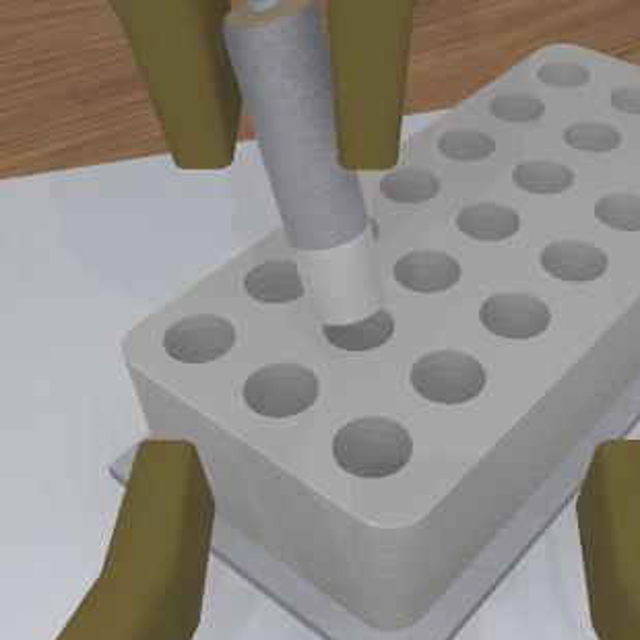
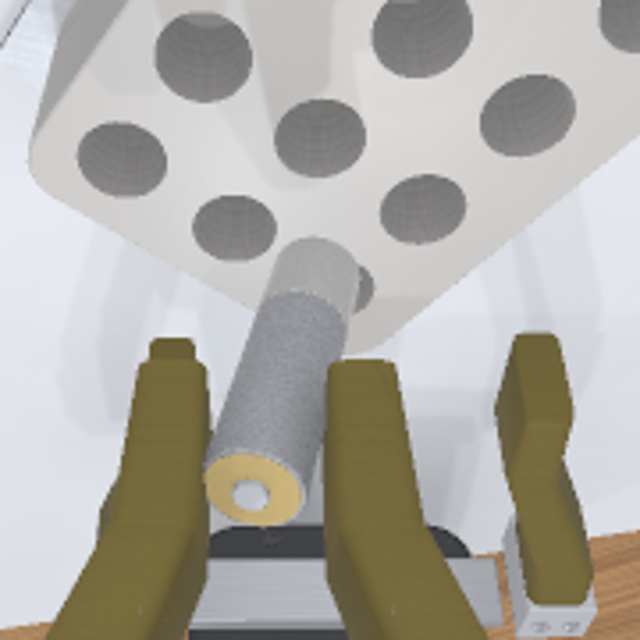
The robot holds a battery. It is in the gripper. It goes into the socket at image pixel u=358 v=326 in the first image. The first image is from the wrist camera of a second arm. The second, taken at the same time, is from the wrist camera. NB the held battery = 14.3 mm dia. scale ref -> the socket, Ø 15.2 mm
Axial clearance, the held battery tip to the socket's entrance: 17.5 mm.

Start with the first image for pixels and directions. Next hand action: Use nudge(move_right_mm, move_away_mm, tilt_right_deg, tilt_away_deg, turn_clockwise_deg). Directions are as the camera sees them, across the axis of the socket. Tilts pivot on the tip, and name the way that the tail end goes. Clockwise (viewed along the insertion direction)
nudge(1.6, 13.5, 11, -8, 0)
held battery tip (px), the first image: (349, 304)
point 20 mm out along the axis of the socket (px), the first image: (355, 246)
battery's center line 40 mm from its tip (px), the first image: (286, 80)
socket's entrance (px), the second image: (320, 139)
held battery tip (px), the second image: (317, 273)
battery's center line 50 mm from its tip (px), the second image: (251, 491)
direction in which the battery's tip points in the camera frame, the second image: [0.22, -0.67, 0.71]
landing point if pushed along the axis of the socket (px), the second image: (313, 206)
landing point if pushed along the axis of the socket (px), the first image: (352, 372)
